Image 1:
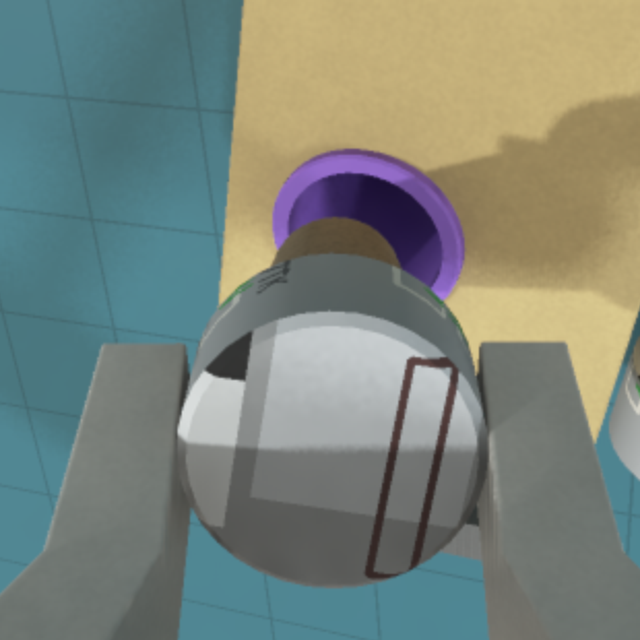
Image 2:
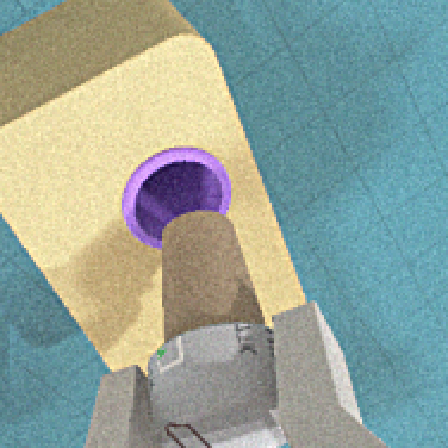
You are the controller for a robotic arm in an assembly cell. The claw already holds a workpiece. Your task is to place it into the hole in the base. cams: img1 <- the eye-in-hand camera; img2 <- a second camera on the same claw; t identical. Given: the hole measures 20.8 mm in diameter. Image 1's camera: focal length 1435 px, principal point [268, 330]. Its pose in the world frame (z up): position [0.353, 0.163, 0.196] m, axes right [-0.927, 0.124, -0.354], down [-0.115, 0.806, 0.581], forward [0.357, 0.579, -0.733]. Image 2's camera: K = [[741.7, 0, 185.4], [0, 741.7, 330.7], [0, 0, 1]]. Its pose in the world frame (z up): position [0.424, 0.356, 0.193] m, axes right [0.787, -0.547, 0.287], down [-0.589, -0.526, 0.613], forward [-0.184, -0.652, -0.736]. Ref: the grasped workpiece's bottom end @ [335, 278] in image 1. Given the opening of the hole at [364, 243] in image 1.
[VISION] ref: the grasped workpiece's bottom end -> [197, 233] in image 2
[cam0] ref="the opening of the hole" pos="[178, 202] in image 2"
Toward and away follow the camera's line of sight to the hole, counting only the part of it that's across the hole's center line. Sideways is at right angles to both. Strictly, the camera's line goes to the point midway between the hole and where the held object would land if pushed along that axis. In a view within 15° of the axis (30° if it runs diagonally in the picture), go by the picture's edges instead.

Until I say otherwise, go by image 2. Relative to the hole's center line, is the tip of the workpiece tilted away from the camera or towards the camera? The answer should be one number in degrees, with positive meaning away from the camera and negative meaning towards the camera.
-16.6
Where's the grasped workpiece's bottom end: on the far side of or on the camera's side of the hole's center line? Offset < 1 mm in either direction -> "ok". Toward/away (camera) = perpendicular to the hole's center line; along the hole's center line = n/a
Far side
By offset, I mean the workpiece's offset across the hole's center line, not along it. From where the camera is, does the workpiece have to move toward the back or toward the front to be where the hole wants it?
front
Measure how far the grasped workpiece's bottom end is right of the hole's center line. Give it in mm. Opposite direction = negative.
0.2
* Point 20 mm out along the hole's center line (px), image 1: [312, 334]
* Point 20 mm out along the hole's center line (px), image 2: [206, 249]
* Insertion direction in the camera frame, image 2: [-0.29, -0.61, 0.74]
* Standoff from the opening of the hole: 11.0 mm
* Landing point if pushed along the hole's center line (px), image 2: [183, 208]
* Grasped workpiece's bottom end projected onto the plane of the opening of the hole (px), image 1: [363, 230]
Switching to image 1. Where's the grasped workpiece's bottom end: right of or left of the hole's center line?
Left
